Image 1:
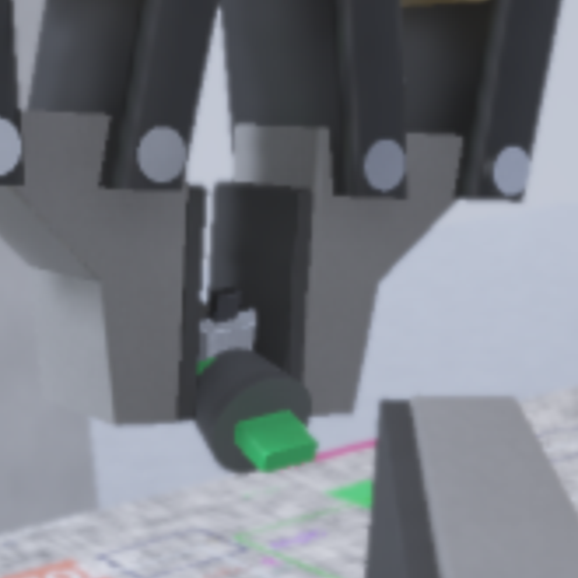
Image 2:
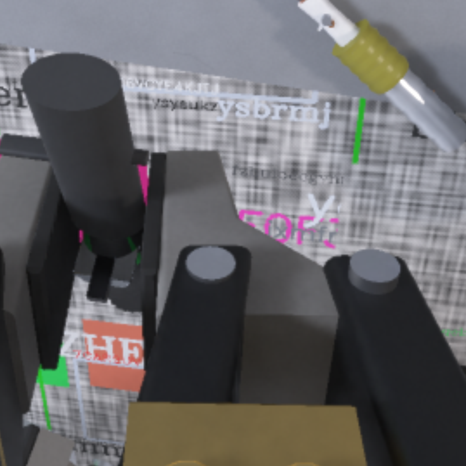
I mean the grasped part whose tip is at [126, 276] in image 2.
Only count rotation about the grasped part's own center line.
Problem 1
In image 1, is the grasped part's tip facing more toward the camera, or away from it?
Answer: toward
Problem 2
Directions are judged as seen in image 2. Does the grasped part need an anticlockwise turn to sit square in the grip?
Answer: yes
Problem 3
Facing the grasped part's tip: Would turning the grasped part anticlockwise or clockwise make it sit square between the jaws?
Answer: clockwise
